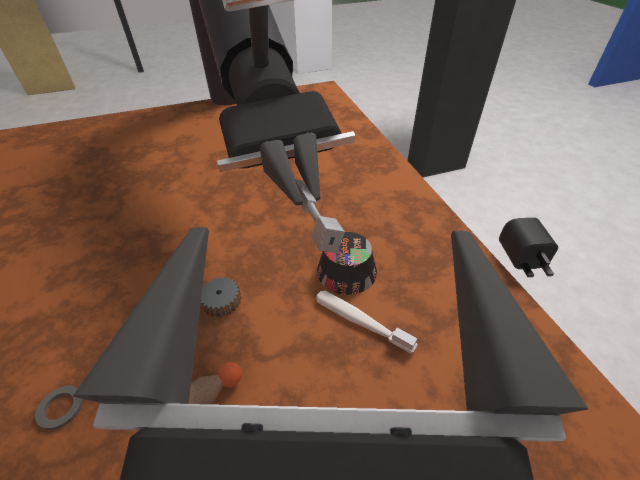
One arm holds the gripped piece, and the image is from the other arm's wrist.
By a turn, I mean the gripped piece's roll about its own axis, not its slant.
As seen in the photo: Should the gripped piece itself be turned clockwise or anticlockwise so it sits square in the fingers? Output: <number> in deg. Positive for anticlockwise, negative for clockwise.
25
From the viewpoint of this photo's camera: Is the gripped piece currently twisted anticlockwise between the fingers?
no
